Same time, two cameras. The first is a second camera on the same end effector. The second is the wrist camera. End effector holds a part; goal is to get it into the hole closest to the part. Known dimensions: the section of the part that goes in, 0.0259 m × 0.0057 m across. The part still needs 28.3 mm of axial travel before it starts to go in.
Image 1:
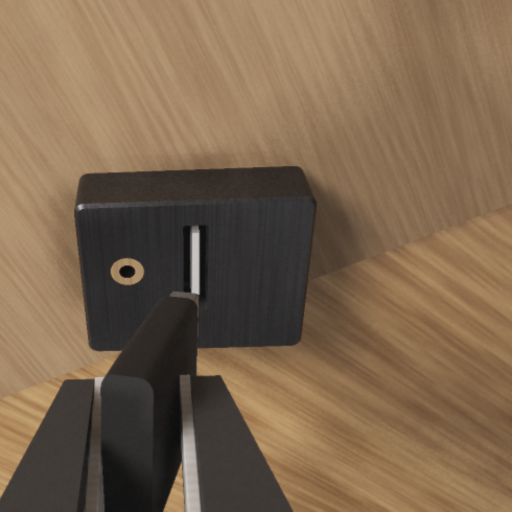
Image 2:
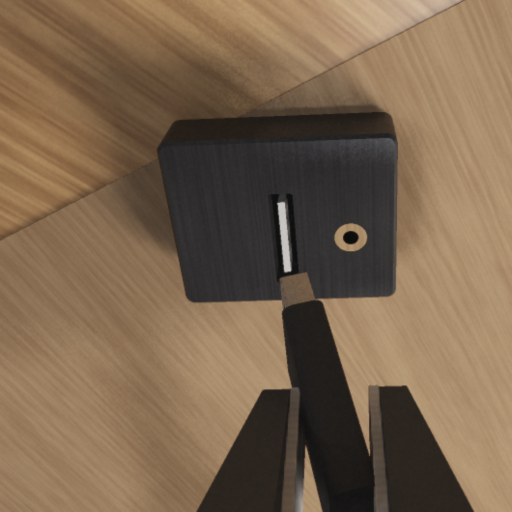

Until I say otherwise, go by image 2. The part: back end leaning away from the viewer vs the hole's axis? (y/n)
Yes
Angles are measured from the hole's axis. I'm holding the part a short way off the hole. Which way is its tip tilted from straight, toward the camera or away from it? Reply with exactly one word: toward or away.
toward
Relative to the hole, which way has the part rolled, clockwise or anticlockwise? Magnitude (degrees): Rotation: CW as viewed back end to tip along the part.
0°
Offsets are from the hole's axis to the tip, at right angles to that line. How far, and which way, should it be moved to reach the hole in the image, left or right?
4.4 mm left
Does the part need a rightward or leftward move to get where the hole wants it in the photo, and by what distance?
Leftward, 4.4 mm
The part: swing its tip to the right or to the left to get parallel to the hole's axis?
Right
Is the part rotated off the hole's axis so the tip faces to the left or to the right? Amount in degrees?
Left, 18°
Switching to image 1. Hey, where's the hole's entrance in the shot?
(195, 269)
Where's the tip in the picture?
(184, 350)
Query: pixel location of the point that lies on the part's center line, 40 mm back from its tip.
(132, 451)
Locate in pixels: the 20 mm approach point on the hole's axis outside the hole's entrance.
(201, 324)
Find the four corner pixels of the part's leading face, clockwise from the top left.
(172, 290), (199, 293), (196, 407), (170, 404)
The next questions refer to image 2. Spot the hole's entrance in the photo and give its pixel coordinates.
(284, 239)
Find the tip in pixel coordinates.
(295, 308)
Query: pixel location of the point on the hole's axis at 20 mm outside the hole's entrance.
(278, 285)
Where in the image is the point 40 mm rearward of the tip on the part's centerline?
(346, 494)
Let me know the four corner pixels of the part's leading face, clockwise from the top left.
(279, 277), (307, 271), (309, 335), (286, 341)
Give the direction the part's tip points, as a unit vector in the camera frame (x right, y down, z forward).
[-0.26, -0.75, 0.61]
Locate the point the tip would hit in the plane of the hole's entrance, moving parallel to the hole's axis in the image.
(301, 240)
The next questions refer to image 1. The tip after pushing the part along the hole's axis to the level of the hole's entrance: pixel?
(178, 268)
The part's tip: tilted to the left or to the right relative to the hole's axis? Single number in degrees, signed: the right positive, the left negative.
13
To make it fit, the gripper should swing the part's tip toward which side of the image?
Left
